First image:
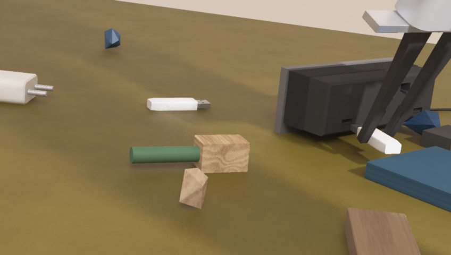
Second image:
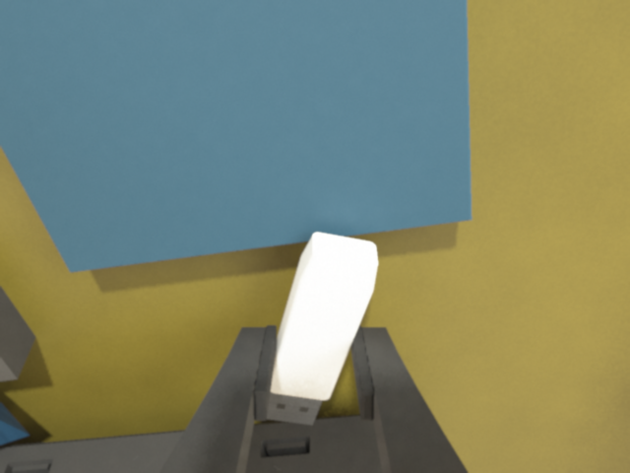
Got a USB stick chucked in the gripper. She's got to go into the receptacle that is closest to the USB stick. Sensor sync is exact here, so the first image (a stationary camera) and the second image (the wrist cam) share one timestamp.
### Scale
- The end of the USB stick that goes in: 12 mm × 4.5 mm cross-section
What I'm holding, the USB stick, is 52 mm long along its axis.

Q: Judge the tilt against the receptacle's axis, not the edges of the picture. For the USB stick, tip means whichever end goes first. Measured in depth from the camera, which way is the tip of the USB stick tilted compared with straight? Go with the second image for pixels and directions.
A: Away from the camera
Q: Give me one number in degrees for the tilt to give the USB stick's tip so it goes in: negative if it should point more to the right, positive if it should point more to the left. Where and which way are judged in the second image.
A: -21°
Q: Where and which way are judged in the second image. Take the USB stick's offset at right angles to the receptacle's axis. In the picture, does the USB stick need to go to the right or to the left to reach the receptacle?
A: It needs to go to the left.
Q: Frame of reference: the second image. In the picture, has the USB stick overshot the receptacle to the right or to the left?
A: It has overshot to the right.
